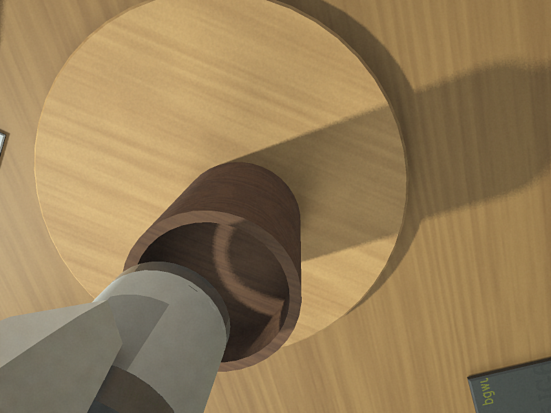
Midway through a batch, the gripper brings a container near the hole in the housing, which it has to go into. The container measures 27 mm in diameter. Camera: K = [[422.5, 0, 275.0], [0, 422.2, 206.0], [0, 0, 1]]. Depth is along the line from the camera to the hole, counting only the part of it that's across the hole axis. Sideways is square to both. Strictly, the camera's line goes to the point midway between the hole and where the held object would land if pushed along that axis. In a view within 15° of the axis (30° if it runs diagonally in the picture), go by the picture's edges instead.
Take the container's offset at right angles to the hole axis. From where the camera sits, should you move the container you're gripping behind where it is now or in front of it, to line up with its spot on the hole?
In front
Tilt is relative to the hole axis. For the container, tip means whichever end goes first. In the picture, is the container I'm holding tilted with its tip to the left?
No
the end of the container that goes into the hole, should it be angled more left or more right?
left
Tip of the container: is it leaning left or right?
Right.
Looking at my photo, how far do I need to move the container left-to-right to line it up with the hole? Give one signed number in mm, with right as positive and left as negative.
+6 mm
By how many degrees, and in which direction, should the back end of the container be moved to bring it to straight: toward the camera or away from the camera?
2°, toward the camera
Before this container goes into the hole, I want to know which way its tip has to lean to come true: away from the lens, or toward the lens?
Away from the lens
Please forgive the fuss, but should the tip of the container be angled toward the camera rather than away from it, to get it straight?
No
